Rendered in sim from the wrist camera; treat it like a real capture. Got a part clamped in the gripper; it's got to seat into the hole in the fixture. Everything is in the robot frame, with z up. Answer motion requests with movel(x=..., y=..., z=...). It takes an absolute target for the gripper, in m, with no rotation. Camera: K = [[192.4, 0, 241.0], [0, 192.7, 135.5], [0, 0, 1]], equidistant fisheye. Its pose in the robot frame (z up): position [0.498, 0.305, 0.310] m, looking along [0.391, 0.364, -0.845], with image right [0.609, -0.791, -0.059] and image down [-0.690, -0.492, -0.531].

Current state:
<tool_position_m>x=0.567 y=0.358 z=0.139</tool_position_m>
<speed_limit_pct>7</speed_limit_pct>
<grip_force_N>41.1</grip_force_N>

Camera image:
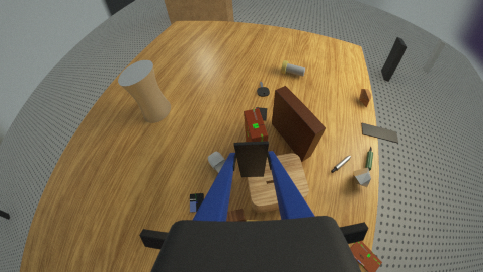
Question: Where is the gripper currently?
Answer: x=0.567 y=0.358 z=0.139
